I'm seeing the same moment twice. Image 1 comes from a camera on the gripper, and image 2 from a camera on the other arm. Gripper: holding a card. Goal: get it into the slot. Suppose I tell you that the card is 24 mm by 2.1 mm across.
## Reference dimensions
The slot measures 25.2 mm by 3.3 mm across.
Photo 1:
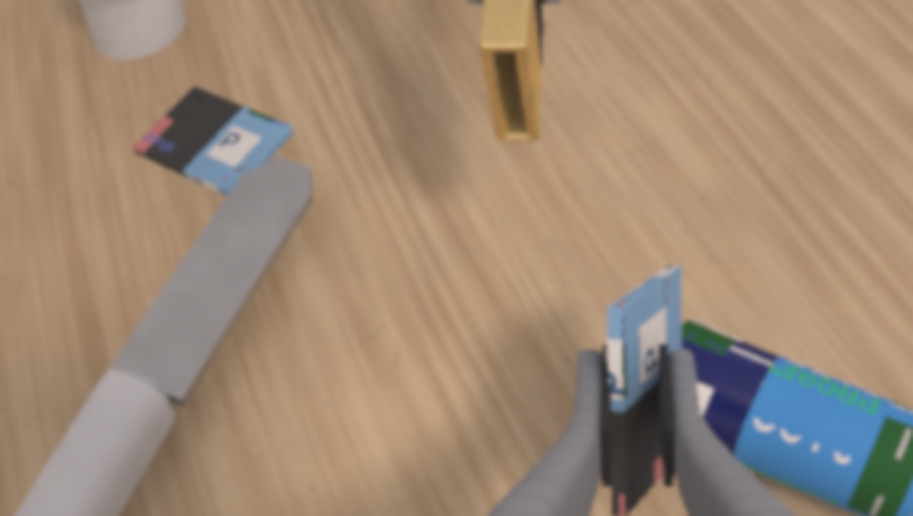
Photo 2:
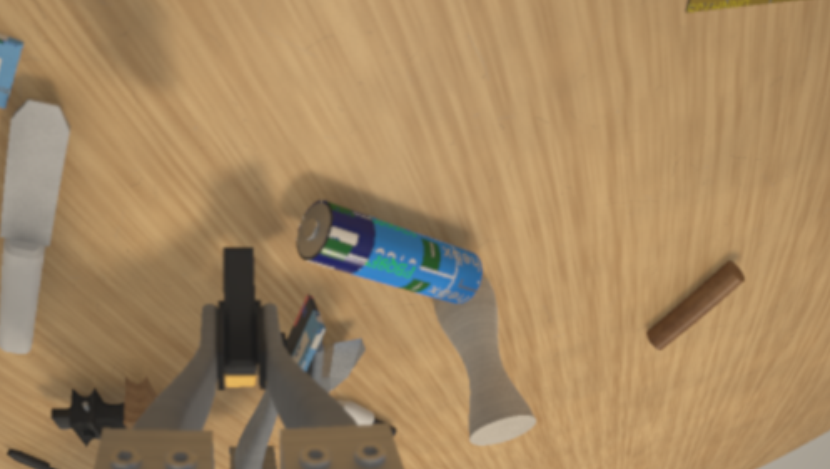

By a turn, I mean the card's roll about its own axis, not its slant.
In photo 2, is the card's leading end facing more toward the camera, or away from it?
toward
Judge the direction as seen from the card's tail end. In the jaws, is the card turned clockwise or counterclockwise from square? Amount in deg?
22° counterclockwise
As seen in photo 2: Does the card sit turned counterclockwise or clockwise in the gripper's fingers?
clockwise
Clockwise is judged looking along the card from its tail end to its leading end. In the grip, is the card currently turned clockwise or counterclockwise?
counterclockwise
